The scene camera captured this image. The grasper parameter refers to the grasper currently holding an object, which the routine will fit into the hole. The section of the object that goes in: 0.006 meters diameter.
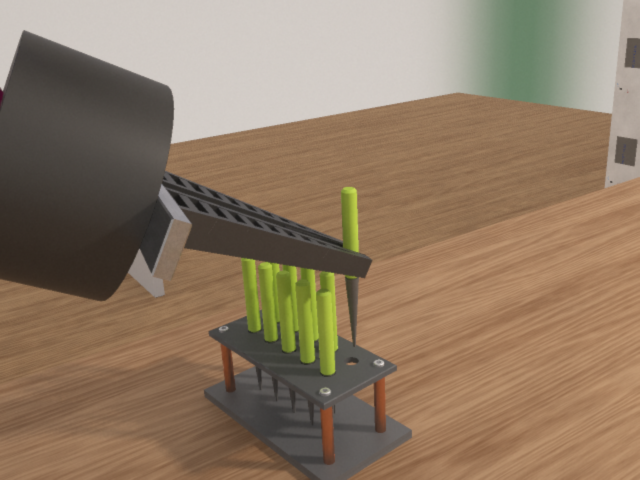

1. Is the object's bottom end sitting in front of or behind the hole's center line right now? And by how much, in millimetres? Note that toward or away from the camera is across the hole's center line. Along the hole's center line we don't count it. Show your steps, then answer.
Tip at (354, 346), hole at (351, 361)
Gap along the axis ≈ 6.9 mm
Pushed straight in, it lands at (355, 360)
Its miss has a component of 0.9 px away from the viewer
Scale that way ≈ 1.19 px/mm
Offset = 0.9 / 1.19 = 0.8 mm
So: 0.8 mm behind
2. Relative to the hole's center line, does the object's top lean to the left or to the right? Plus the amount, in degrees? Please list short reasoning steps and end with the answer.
Tip at (354, 346)
50 mm back along its center line: (350, 240)
If it were straight, that would be at (350, 239)
The difference has a component of 0.3 px to the right
At about 2.45 px/mm, that's 0.3 / 2.45 = 0.1 mm
Its top leans asin(0.1 / 50) = 0° that way
So: 0°
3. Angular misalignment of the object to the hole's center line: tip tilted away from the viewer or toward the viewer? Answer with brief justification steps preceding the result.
If it were straight, the object would be seen about 60° from end-on
It's seen about 58° from end-on
Its top leans 60 - 58 = 2° toward the viewer, so its tip points away from the viewer
So: away
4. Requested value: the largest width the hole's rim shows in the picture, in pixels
15
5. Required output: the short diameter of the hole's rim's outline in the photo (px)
8
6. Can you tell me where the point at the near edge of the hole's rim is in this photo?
(351, 365)
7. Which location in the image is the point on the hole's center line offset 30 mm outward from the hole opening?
(348, 299)
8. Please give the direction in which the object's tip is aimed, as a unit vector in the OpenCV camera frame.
[0.05, 0.92, 0.39]
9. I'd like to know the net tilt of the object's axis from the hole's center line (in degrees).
2
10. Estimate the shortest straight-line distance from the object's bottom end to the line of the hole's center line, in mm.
1.8
